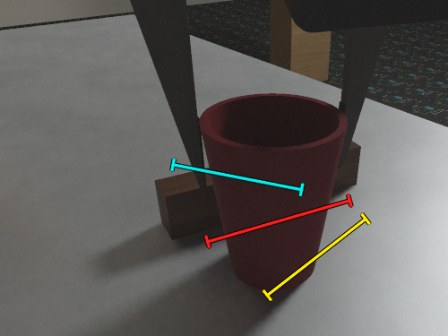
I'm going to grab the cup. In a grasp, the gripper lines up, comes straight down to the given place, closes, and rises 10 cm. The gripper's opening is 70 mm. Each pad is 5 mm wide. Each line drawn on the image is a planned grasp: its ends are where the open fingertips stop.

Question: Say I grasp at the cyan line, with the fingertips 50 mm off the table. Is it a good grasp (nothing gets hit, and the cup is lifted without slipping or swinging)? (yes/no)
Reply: yes
